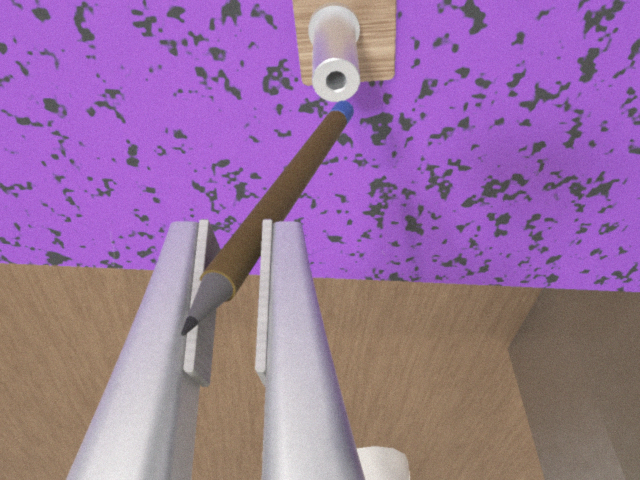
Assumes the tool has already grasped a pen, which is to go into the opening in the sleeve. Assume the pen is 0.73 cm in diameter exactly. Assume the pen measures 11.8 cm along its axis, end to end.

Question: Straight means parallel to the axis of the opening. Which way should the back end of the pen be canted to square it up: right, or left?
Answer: It should be canted right.

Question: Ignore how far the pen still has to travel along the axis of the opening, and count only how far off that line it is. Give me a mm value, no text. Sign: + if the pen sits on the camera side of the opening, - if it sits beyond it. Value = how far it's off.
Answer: 2.0

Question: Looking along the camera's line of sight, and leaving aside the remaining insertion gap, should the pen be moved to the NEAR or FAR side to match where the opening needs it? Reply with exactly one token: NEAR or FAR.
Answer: FAR

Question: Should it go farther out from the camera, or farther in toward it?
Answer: Farther out from the camera, 2.0 mm.

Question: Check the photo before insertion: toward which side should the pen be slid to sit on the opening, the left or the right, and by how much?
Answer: The left, 2.4 mm

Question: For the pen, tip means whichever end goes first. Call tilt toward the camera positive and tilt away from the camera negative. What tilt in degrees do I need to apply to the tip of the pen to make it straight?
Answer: +15°
